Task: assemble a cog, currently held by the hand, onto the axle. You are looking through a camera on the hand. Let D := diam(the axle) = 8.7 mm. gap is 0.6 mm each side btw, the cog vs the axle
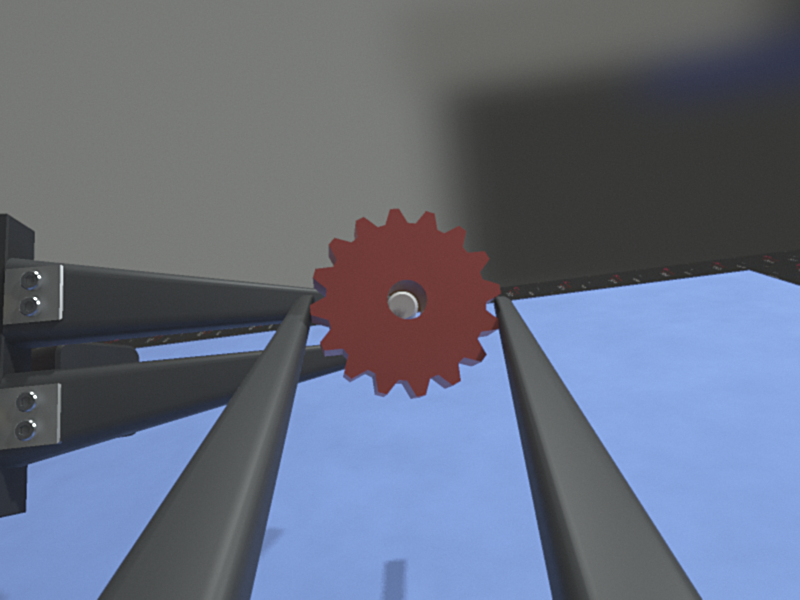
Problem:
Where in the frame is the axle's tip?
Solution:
[402, 306]
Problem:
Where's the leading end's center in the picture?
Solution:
[402, 308]
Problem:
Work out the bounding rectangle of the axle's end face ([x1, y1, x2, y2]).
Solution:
[389, 293, 415, 318]
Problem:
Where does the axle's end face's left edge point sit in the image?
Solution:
[389, 306]
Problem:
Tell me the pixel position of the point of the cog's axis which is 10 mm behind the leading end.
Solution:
[407, 299]
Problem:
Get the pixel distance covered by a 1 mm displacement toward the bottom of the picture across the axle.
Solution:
3.5
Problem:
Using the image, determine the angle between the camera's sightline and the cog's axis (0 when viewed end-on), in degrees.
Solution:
13°
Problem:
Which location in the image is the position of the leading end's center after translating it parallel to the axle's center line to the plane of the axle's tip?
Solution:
[402, 315]
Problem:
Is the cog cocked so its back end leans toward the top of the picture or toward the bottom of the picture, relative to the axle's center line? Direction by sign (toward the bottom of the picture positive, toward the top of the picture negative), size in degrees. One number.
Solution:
0
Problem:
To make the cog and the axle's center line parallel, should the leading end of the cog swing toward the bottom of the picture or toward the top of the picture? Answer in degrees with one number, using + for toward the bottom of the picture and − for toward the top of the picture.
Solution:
0
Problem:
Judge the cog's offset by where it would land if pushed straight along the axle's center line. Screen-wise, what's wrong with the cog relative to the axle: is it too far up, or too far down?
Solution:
It's too far down on the screen.
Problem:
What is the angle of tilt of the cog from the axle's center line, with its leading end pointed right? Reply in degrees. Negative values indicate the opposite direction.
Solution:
-7
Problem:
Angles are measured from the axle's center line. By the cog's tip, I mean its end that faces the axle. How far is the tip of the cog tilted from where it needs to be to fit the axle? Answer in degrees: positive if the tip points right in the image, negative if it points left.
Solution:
-7°
